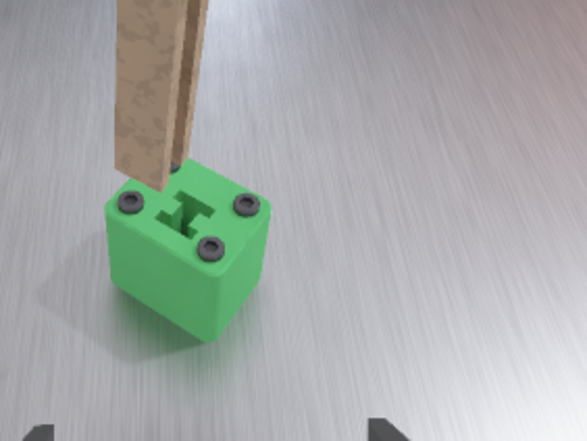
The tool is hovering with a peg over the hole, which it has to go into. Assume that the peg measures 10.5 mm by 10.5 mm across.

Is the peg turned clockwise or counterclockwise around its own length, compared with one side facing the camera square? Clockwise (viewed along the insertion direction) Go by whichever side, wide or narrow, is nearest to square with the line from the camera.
Clockwise
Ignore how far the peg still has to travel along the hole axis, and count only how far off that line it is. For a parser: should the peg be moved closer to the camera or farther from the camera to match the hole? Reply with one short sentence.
It should be moved farther from the camera.
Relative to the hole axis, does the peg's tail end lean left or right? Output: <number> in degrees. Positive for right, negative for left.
3.4
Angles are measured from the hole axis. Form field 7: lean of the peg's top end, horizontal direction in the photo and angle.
Right, 3.4°
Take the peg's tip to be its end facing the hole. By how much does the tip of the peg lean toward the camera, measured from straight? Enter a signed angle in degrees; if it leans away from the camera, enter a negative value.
-2.7°
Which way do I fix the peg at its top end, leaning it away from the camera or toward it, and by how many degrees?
Away from the camera, 2.7°
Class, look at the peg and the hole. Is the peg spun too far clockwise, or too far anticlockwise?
anticlockwise
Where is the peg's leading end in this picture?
(151, 163)
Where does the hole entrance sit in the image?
(185, 214)
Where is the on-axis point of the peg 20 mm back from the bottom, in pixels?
(156, 93)
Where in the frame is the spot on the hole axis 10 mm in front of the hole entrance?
(186, 187)
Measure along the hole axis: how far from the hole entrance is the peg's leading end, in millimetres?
34.4 mm
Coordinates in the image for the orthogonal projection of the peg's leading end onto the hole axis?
(188, 113)
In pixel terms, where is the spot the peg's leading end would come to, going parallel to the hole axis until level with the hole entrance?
(153, 262)
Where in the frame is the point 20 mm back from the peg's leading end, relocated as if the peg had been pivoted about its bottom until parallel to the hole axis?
(150, 89)
